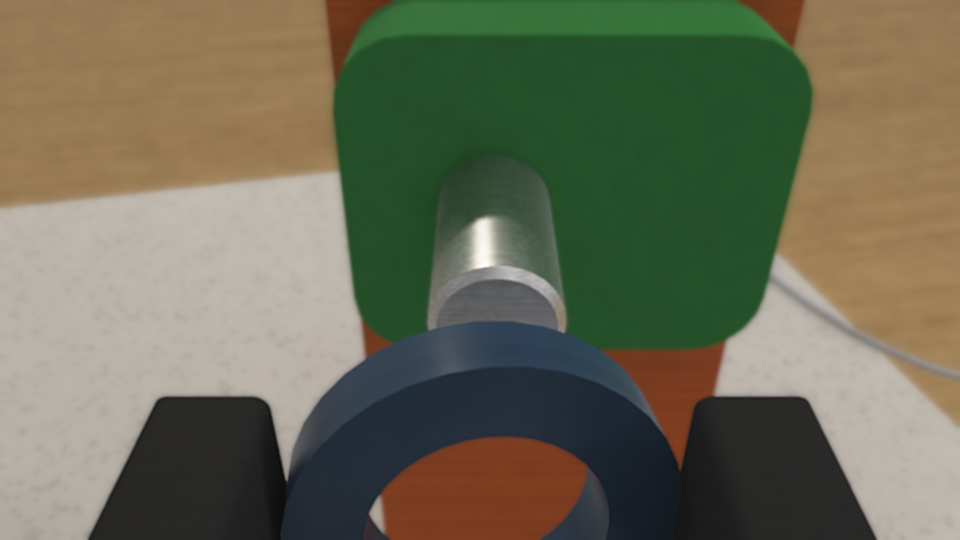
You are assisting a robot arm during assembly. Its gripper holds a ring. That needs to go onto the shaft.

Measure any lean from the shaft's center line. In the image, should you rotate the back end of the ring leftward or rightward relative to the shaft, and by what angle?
Leftward, 8°

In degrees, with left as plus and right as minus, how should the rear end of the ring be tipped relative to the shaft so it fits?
+8°

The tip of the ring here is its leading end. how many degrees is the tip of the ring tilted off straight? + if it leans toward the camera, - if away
-7°

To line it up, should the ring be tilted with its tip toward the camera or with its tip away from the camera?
Tilt it 7° with its tip toward the camera.

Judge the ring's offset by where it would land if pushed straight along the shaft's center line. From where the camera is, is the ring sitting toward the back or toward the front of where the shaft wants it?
front
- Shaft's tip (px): x=497, y=328
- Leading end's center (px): x=477, y=479
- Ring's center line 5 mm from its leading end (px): x=485, y=518
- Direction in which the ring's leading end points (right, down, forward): [-0.14, -0.45, 0.88]
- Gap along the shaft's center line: 0.0235 m
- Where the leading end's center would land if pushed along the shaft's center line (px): x=478, y=322
